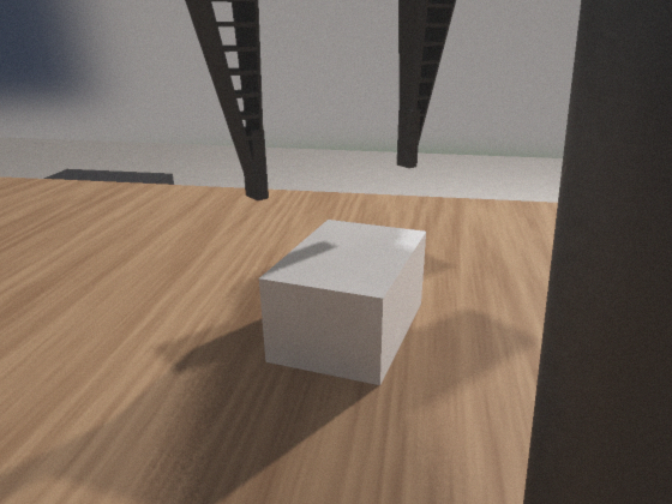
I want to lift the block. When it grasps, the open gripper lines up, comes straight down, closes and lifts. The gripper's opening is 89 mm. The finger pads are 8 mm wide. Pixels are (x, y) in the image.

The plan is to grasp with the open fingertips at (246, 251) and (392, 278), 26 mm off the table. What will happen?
A finger hits the block on the way in.
